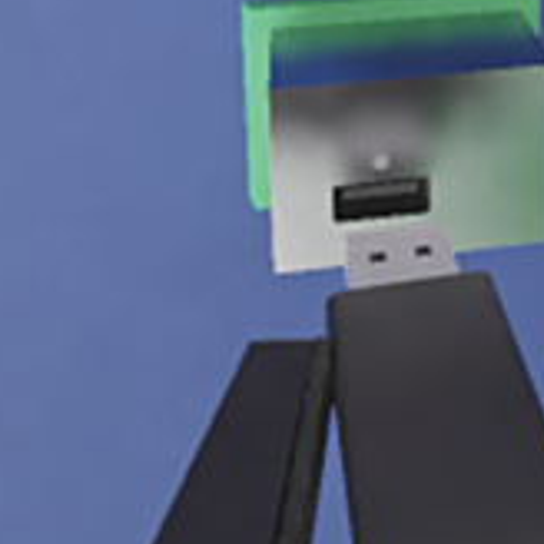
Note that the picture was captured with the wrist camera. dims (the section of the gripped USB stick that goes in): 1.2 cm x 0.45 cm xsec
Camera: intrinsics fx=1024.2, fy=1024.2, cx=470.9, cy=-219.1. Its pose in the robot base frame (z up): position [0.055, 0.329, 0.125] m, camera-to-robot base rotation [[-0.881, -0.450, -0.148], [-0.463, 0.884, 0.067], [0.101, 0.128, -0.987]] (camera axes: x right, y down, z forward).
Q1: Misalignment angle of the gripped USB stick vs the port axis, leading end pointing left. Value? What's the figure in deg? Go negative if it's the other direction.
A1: 2.3
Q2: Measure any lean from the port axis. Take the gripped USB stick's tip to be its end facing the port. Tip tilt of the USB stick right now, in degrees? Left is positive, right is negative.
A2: +2.3°
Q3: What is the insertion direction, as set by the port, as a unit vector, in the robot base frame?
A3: [0.07, 0.04, -1.00]
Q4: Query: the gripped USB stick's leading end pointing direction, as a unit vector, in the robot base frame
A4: [0.12, 0.03, -0.99]
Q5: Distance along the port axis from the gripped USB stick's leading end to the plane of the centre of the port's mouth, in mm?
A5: 8.5 mm
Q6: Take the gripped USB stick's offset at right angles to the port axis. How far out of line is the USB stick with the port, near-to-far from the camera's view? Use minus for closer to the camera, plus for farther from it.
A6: +1.0 mm
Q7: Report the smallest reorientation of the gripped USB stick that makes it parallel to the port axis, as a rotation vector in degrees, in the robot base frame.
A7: [0, 3, 0]
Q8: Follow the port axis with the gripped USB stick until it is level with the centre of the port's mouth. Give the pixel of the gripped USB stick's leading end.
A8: (386, 206)
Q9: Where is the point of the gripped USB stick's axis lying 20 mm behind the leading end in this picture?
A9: (422, 358)
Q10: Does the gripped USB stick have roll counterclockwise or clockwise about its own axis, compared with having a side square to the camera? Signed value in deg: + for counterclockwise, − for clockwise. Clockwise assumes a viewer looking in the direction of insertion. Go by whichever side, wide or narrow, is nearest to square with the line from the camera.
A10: -11.6
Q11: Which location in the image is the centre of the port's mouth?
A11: (381, 200)
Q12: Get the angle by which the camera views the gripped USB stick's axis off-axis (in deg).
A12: 34.1
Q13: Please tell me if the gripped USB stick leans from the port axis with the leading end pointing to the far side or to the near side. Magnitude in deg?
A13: 2.1 degrees to the near side
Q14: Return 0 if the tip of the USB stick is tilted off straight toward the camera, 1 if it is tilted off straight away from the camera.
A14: 0
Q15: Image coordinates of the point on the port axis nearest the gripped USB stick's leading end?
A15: (388, 236)
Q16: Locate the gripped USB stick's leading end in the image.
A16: (393, 243)
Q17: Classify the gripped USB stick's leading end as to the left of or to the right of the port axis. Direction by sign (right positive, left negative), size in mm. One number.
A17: 0.5
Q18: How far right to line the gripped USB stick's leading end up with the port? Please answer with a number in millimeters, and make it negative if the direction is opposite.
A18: -0.5
